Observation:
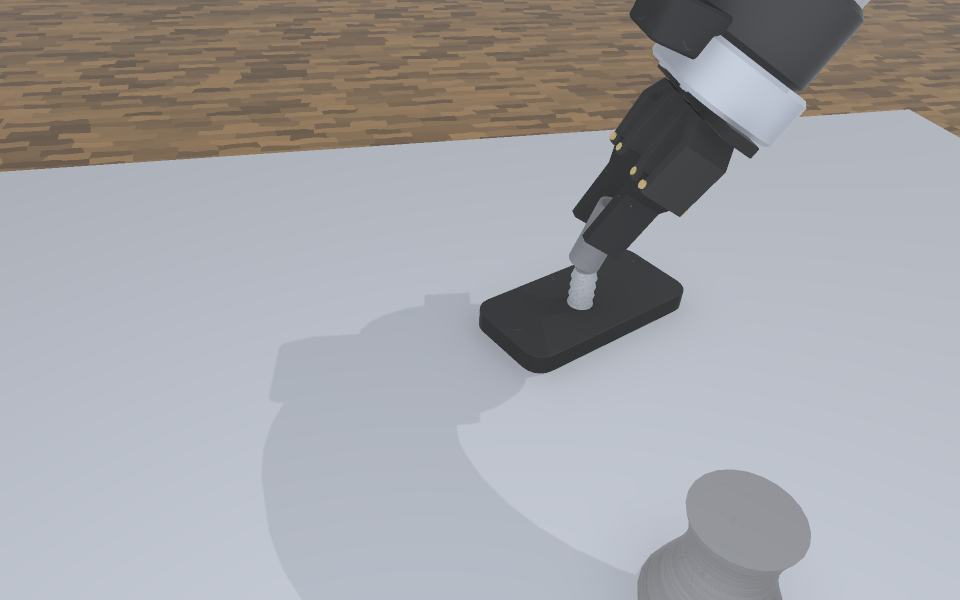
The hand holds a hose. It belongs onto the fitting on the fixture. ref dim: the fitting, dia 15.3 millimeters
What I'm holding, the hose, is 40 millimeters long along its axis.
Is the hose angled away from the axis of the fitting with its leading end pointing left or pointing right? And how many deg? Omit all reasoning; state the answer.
left, 17°
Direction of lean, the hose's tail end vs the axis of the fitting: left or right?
right
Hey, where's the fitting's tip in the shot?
(585, 268)
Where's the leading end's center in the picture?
(583, 262)
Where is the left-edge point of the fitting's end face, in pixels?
(575, 267)
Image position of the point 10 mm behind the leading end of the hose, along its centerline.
(591, 248)
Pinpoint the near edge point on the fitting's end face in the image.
(584, 274)
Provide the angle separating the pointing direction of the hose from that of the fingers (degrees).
15°
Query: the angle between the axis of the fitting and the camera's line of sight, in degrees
56°
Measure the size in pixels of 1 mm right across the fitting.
1.8
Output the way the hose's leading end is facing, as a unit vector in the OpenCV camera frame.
[-0.35, 0.72, 0.60]
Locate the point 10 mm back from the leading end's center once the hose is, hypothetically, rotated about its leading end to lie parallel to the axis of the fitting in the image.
(586, 247)
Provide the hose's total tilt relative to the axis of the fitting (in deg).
17°
